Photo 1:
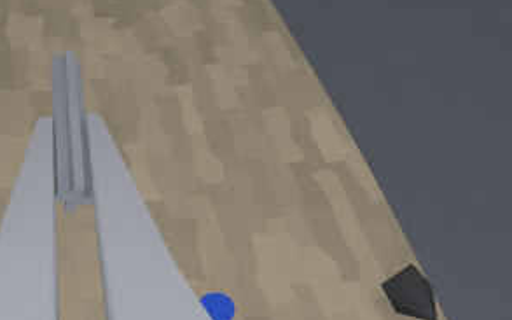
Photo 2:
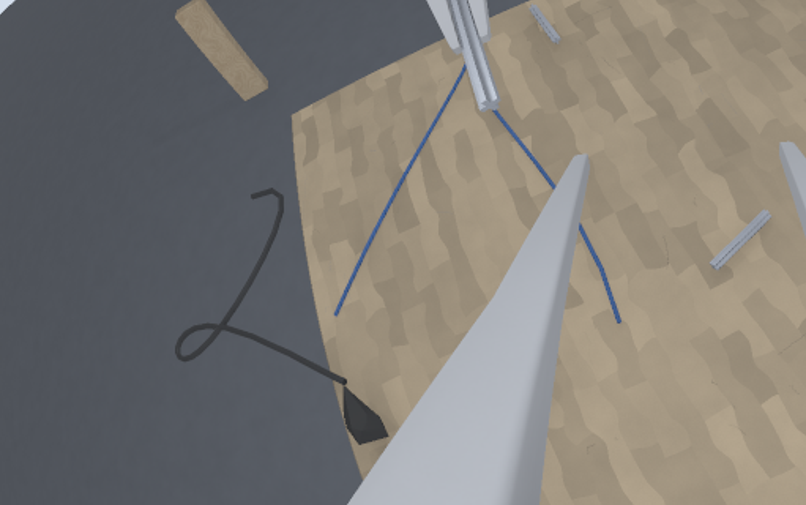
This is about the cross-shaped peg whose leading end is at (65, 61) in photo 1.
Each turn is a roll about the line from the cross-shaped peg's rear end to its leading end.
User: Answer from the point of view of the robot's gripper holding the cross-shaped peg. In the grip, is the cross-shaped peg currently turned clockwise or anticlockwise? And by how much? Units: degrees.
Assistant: 18.9 degrees clockwise
